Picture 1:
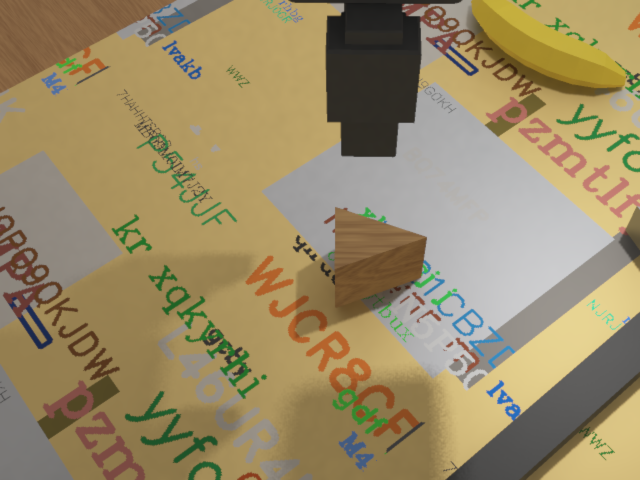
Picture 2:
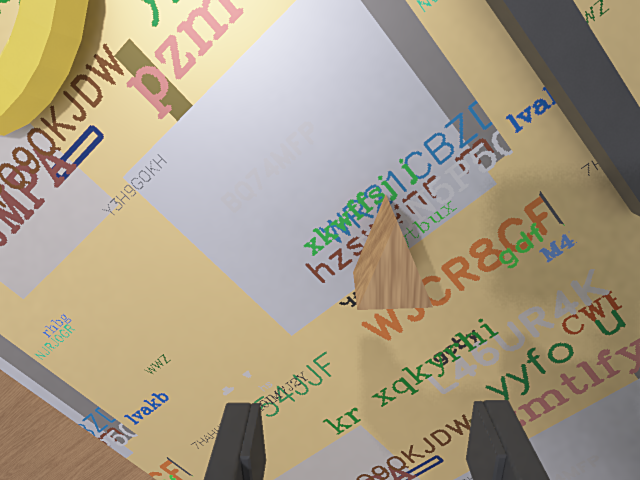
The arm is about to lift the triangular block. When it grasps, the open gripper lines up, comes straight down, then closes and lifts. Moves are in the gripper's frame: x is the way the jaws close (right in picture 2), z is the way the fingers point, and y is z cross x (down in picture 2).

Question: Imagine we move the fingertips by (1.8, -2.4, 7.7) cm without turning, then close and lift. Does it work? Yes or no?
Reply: No
